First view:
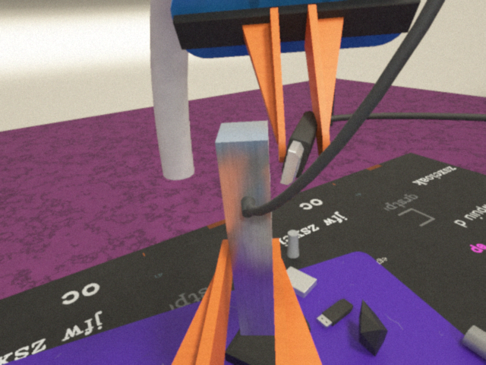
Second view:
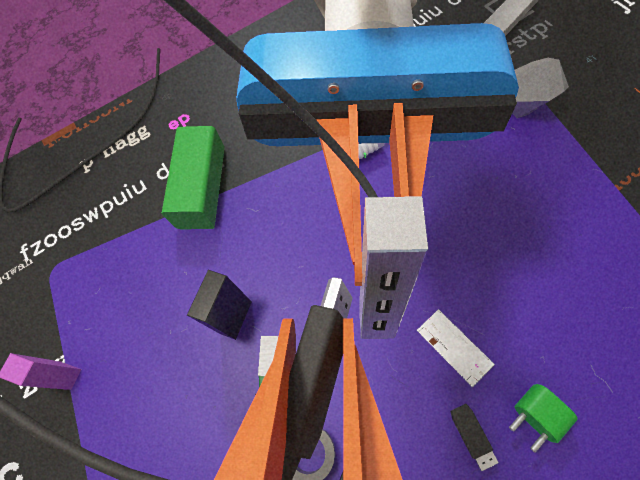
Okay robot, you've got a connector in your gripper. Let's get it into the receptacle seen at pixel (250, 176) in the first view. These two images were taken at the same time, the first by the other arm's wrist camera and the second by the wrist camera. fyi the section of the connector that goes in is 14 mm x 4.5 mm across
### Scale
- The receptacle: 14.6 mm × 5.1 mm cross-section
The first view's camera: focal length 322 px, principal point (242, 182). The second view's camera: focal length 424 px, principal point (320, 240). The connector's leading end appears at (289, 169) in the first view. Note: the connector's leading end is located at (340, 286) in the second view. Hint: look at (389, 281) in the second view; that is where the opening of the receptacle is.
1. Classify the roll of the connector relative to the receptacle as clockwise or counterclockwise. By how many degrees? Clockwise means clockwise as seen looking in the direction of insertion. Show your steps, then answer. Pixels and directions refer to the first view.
Across its leading end, its midline runs from (283, 167) to (296, 171)
Matched to the receptacle, that would run from (283, 168) to (296, 169)
So it's rolled about 13° counterclockwise
=> 13° counterclockwise

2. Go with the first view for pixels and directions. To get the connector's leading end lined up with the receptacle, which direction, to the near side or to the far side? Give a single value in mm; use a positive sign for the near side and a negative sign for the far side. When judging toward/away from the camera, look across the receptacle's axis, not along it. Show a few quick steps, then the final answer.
The first view: leading end at (289, 169), receptacle at (250, 176)
The second view: leading end at (340, 286), receptacle at (389, 281)
Let g be the gap along the axis, d the offset away from the first view's camera, and s the offset to the right in the first view
s ≈ 14.2 mm
In the first view it looks 3.8 mm out along the axis: 0.5 g - 0.86 d + 0.11 s = 3.8
In the second view it looks 0.8 mm out along the axis: 0.93 g + 0.36 d - 0.03 s = 0.8
Solving: g = 1.9 mm, d = -1.5 mm
=> -1.5

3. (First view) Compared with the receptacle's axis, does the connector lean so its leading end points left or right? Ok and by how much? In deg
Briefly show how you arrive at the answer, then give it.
Leading end at (289, 169)
30 mm back along its center line: (304, 137)
If it were straight, that would be at (285, 136)
The difference has a component of 19.4 px right
At about 2.33 px/mm, that's 19.4 / 2.33 = 8.3 mm
Its rear end leans asin(8.3 / 30) = 16° that way, so its leading end points left
=> 16° left
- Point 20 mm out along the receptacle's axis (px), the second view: (393, 350)
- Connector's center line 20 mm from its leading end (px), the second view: (320, 354)
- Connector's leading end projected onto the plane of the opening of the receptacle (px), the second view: (340, 280)
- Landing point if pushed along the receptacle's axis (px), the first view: (290, 171)
